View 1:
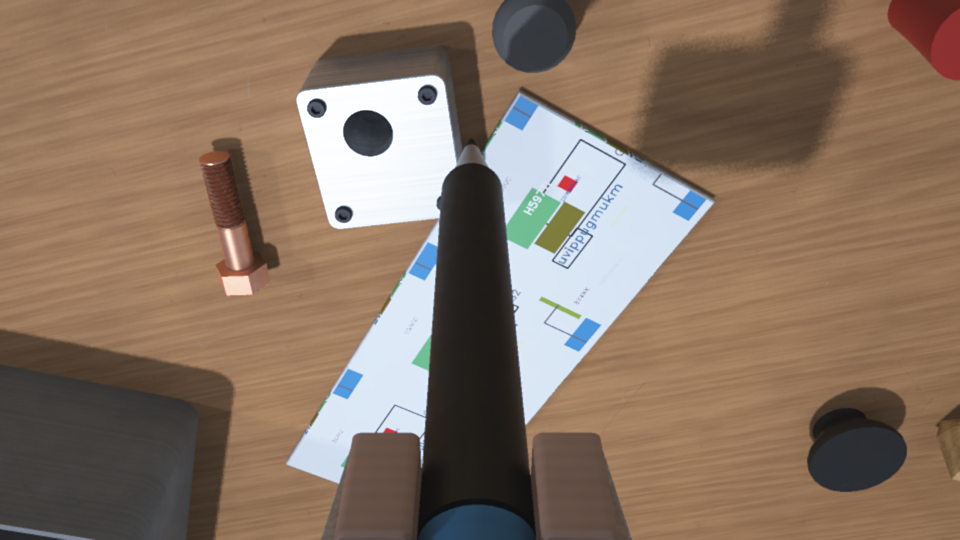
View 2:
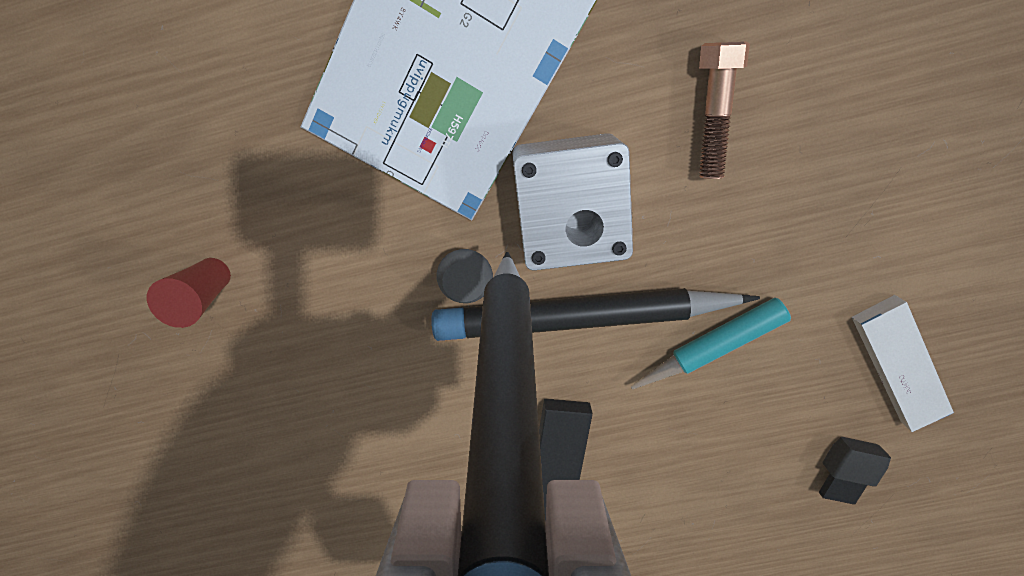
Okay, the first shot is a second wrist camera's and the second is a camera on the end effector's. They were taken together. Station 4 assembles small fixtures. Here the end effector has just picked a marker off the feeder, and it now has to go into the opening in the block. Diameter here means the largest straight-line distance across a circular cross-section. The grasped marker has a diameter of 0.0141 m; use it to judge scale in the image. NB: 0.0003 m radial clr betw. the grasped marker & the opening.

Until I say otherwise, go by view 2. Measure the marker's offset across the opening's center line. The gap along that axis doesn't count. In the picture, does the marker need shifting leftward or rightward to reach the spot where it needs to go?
It needs shifting rightward.
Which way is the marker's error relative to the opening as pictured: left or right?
Left
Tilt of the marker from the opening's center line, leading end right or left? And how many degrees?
Right, 1°
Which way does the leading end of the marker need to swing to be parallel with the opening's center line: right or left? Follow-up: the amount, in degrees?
Left, 1°
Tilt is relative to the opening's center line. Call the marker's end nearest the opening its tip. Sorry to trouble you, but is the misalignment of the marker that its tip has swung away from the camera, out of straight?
No
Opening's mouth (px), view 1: (368,133)
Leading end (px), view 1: (471,140)
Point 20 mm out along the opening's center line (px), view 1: (359,164)
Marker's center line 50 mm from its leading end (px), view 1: (472,226)
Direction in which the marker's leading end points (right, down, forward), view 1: [-0.01, -0.50, 0.87]
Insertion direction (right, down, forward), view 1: [0.00, -0.55, 0.84]
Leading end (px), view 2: (507,253)
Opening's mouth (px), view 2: (584,228)
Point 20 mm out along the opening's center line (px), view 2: (592,245)
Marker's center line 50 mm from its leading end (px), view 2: (506,322)
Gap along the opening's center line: 16 mm
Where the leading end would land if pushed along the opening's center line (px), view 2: (506,240)
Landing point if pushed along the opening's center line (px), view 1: (471,118)
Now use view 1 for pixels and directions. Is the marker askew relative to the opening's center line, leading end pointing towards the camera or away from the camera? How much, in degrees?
Away, 3°
